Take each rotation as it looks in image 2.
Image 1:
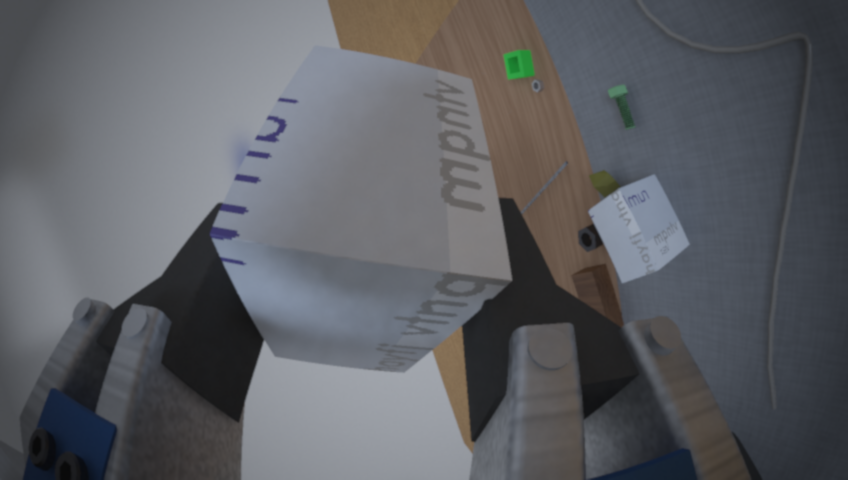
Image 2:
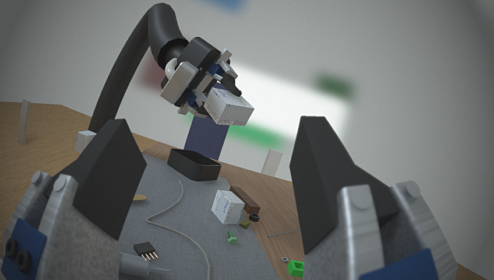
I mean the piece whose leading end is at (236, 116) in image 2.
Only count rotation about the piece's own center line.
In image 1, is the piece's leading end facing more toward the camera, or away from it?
away
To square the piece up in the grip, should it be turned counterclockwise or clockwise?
clockwise
